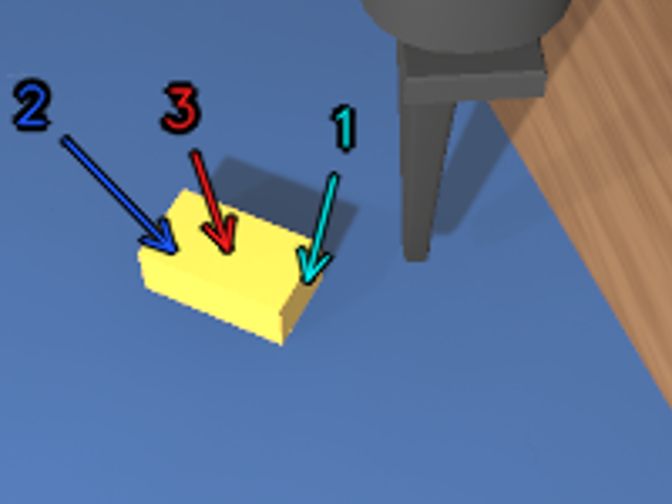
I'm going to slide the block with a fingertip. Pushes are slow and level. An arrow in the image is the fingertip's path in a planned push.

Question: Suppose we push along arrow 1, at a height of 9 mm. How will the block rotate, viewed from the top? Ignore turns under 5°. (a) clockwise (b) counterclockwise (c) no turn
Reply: a
